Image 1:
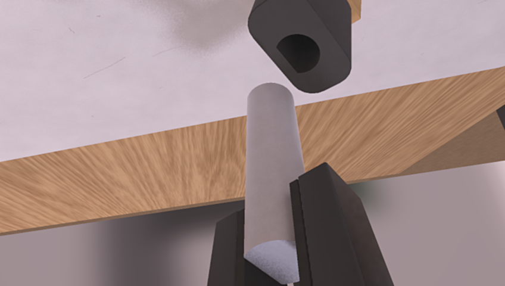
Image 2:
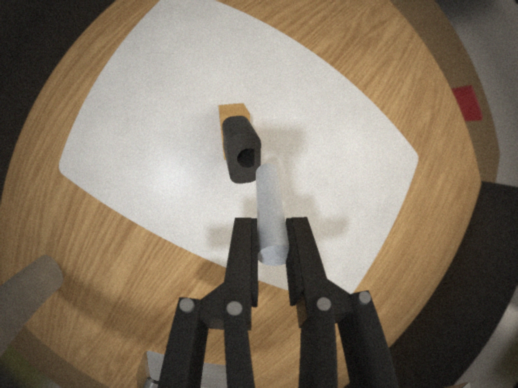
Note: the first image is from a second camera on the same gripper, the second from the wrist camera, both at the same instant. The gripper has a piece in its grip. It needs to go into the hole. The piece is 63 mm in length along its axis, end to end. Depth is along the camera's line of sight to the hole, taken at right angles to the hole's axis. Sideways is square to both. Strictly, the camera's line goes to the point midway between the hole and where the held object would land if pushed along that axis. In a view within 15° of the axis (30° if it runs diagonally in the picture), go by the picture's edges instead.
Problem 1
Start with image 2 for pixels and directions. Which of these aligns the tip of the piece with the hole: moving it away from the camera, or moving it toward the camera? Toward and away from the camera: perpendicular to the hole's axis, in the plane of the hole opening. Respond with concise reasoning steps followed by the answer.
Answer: Image 2: tip at [268, 174], hole at [248, 158]
Image 1: tip at [270, 103], hole at [297, 54]
Let g be the gap along the axis, d the offset away from image 2's camera, and s the offset to the right in image 2
s ≈ 8.2 mm
In image 2 it looks 14.5 mm out along the axis: 0.52 g + 0.85 d - 0.04 s = 14.5
In image 1 it looks 17.7 mm out along the axis: 0.54 g - 0.36 d + 0.76 s = 17.7
Solving: g = 23.3 mm, d = 3.2 mm
Answer: toward
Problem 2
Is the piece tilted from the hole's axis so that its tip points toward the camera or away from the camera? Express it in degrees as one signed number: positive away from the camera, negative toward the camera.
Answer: 5
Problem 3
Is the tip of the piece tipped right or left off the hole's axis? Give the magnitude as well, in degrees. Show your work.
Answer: Tip at [268, 174]
50 mm back along its center line: [274, 232]
If it were straight, that would be at [295, 231]
The difference has a component of 20.3 px left
At about 2.1 px/mm, that's 20.3 / 2.1 = 9.7 mm
Its tail end leans asin(9.7 / 50) = 11° that way, so its tip points right
Answer: right, 11 degrees
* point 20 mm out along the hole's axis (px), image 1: [291, 86]
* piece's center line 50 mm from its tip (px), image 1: [277, 216]
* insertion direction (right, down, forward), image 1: [0.18, -0.71, 0.68]
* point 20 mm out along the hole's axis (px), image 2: [254, 172]
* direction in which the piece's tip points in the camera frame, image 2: [0.00, -0.63, 0.78]
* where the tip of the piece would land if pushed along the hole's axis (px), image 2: [259, 157]
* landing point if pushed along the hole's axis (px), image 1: [278, 65]
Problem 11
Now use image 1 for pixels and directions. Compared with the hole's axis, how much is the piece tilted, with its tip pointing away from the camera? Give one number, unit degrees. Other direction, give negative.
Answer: 8
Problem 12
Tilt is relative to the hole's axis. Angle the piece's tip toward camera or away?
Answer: toward
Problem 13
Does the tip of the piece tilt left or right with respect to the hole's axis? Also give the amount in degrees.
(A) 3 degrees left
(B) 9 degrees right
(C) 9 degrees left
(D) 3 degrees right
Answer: C
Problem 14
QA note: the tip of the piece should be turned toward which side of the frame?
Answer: Right
